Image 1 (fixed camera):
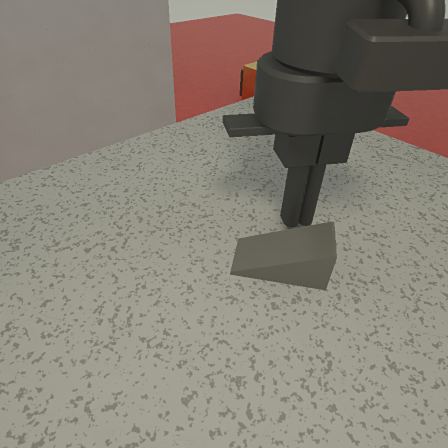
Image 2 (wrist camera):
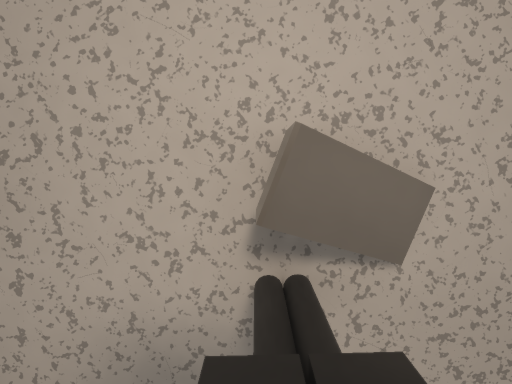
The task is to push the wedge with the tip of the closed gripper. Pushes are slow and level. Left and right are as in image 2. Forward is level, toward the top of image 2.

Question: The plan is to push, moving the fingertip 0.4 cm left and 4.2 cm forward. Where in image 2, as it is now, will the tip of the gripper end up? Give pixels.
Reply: (274, 199)

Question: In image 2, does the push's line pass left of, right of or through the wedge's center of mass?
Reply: Left of it

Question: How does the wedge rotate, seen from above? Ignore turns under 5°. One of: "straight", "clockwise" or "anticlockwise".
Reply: clockwise
